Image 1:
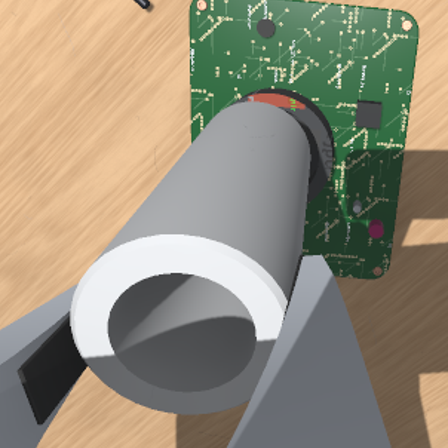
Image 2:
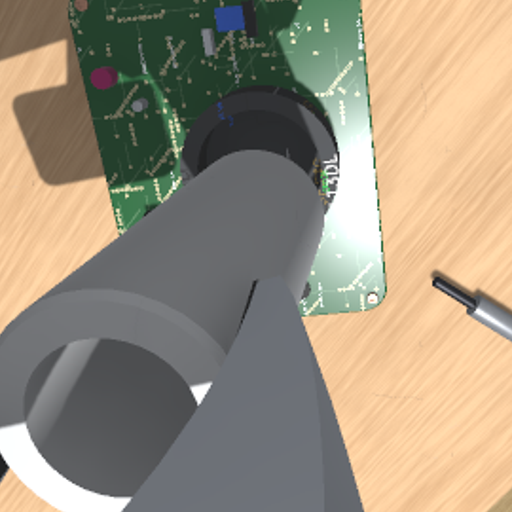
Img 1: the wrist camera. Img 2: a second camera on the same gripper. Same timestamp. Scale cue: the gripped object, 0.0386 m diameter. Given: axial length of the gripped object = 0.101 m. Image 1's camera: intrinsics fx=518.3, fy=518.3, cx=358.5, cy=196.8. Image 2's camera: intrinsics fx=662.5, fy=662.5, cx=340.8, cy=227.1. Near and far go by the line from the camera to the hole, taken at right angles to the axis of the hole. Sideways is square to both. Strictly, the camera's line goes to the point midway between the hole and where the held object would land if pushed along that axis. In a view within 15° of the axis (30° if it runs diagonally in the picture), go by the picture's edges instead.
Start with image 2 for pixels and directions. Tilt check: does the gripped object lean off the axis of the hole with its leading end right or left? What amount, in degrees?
Right, 5°
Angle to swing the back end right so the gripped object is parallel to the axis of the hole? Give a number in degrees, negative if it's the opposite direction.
+5
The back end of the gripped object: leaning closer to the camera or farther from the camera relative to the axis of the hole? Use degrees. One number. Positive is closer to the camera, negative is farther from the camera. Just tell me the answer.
+1
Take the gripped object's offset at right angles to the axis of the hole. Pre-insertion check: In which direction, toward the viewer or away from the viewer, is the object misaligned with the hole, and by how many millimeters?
Away from the viewer, 5.2 mm
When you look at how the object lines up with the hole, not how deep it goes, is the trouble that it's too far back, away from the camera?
Yes
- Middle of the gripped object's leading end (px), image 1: (255, 155)
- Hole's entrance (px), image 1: (270, 155)
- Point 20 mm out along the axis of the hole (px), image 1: (261, 169)
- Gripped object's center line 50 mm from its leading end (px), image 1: (232, 214)
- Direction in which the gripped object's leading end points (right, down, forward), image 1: [-0.06, -0.39, 0.92]
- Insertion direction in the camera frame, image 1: [0.00, -0.34, 0.94]
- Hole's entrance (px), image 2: (259, 171)
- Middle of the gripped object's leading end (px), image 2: (256, 217)
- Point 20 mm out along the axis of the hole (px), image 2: (251, 189)
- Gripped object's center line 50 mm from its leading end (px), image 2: (210, 283)
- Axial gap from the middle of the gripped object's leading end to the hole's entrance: 25.1 mm
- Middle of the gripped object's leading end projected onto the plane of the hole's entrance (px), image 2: (266, 191)
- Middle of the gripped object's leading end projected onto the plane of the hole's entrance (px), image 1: (268, 139)
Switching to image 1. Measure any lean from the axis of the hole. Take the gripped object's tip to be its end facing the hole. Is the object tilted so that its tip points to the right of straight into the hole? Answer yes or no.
no
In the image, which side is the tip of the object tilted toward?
Left
